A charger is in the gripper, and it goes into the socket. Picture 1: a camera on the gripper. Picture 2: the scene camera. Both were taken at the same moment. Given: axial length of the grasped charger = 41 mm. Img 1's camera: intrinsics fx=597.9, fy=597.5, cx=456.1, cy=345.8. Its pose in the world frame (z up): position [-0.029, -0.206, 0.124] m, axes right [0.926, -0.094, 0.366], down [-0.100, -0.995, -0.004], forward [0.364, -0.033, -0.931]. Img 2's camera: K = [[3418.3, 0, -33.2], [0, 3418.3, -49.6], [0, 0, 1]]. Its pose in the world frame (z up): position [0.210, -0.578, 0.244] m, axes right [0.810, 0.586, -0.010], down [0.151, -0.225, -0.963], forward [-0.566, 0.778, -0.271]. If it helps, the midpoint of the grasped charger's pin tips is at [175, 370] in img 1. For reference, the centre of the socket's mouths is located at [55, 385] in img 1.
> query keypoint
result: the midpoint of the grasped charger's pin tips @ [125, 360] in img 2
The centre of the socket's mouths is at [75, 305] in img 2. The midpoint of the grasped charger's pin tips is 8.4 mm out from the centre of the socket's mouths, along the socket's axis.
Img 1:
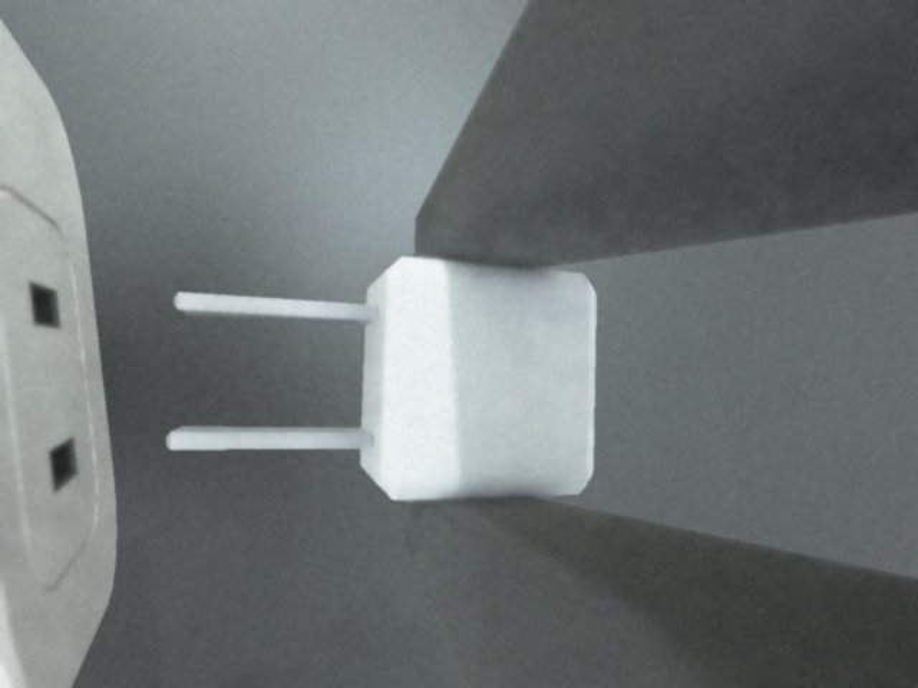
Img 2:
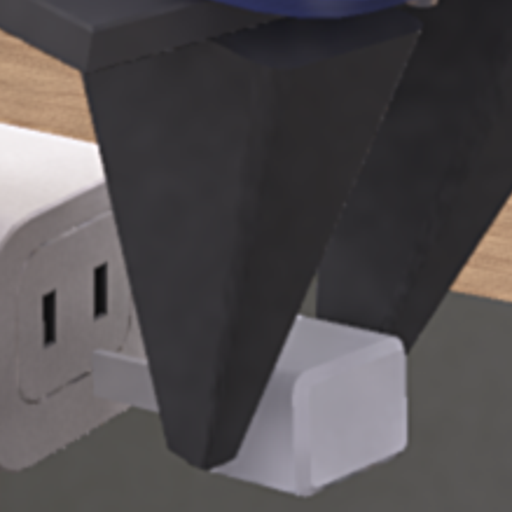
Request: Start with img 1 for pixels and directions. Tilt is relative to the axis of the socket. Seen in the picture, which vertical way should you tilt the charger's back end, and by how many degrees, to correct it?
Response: Up, 8°
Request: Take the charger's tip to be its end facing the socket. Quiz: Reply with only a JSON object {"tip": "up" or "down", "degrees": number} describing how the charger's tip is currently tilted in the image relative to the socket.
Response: {"tip": "up", "degrees": 8}
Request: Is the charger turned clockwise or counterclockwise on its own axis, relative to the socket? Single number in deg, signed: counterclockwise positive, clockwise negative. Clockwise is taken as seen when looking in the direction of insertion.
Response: -2
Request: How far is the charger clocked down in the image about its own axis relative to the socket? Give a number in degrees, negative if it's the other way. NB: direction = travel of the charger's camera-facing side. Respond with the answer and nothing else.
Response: -2
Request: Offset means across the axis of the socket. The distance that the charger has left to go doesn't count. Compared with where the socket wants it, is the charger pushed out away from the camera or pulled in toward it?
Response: Pushed out
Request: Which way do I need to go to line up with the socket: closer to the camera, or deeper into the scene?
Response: Closer to the camera.
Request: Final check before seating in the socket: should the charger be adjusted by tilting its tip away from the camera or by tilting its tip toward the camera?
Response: It should be adjusted by tilting its tip 5° toward the camera.
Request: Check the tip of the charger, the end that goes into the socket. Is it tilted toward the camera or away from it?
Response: Away from it
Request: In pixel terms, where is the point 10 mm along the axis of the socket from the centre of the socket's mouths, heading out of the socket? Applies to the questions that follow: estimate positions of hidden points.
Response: [190, 371]
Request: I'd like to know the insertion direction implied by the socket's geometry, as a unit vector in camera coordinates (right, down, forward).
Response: [-0.93, 0.10, -0.36]
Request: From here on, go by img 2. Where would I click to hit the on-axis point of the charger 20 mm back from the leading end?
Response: [235, 387]
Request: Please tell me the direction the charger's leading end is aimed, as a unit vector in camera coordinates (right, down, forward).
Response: [-0.71, -0.10, 0.69]
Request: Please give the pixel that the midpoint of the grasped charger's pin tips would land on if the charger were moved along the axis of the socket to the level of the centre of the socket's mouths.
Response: [75, 347]
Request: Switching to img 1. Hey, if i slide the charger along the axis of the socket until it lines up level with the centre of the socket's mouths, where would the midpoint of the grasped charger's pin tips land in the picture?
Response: [73, 380]
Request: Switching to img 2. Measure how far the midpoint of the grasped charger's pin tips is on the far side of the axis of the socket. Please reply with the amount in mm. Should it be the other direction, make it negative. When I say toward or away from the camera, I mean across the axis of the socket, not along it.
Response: 2.8
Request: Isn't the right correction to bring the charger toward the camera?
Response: Yes
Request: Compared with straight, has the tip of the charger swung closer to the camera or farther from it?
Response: farther
